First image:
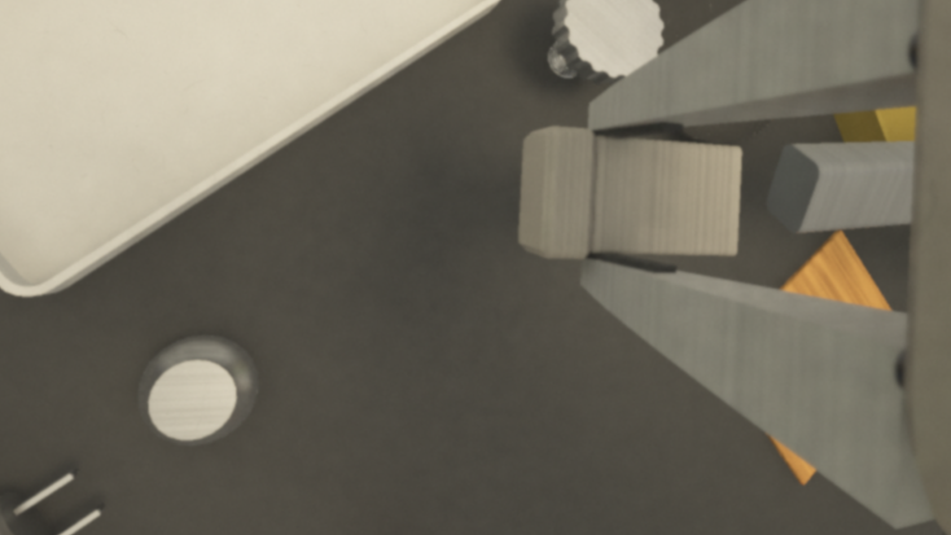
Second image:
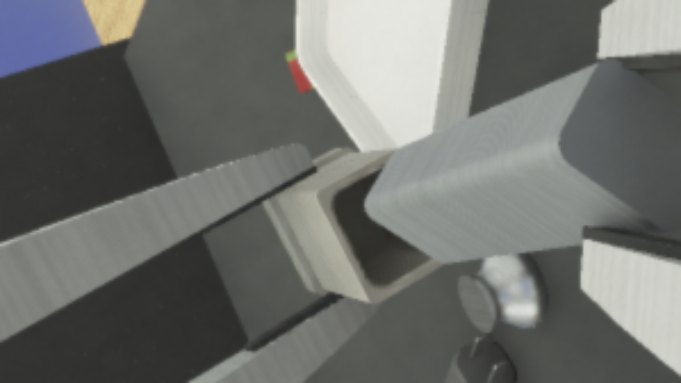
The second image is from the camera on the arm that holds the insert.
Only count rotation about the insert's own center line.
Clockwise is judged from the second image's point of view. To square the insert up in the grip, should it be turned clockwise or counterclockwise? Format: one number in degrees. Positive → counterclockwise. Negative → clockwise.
29
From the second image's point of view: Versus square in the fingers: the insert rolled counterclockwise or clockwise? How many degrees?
clockwise, 29°
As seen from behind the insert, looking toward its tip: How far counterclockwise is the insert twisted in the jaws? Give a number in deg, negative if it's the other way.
-29
